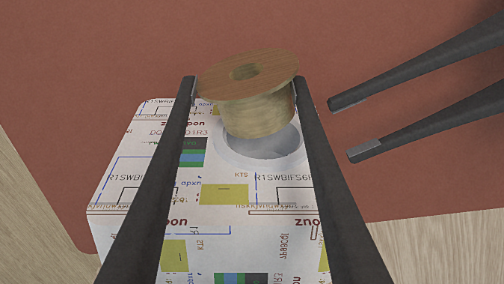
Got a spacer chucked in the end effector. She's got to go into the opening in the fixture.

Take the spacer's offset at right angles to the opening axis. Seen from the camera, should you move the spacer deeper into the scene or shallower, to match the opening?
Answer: Shallower

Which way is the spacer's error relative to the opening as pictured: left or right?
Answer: Left

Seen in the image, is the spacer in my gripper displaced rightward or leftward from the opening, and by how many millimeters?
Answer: Leftward, 2.3 mm

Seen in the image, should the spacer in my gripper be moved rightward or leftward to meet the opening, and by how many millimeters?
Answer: Rightward, 2.3 mm

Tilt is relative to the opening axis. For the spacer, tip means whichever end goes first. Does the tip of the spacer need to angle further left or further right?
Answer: Further left
